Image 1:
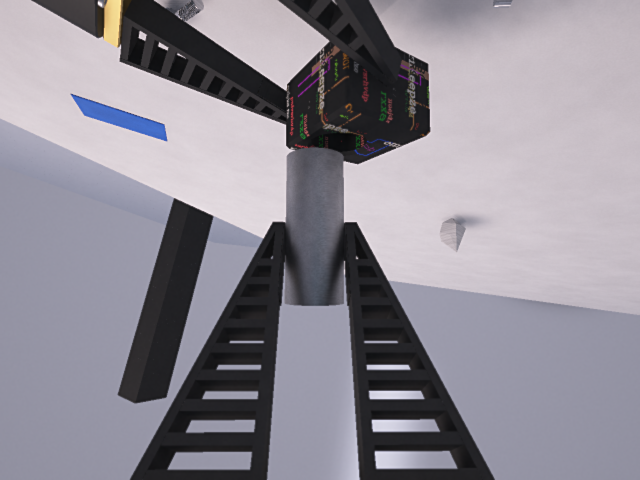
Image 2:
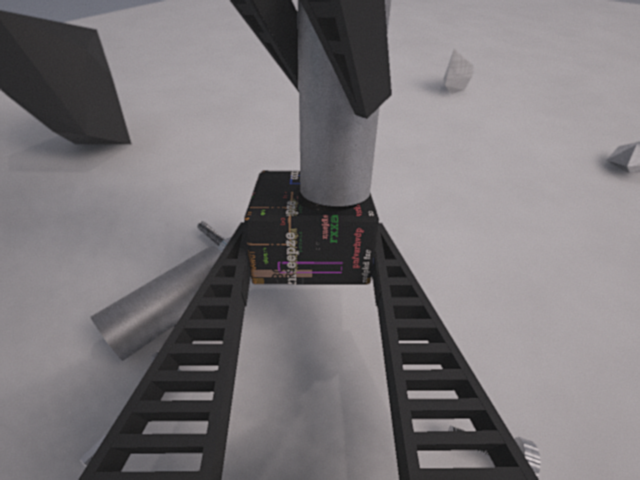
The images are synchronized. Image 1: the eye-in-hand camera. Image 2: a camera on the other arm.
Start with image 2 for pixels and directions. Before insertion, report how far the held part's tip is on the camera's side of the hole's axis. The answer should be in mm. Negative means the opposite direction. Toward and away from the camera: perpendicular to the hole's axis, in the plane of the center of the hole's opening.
+11.3
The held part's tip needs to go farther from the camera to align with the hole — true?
Yes
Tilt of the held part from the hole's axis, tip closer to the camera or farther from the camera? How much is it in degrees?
0 deg
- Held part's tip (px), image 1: (315, 158)
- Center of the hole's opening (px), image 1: (339, 145)
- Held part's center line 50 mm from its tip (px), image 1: (314, 274)
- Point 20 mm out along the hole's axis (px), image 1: (339, 189)
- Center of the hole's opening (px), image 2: (328, 194)
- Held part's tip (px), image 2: (335, 189)
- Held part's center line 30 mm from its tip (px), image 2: (339, 99)
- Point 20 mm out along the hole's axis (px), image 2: (329, 144)
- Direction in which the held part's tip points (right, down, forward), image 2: [-0.02, 0.83, 0.56]
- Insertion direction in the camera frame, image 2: [-0.02, 0.83, 0.56]
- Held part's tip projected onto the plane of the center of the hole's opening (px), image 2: (334, 208)
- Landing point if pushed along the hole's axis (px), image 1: (315, 141)
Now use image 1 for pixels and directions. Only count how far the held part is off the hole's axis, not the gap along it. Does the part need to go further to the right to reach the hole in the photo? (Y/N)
Y
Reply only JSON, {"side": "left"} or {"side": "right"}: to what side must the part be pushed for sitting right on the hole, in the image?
{"side": "right"}
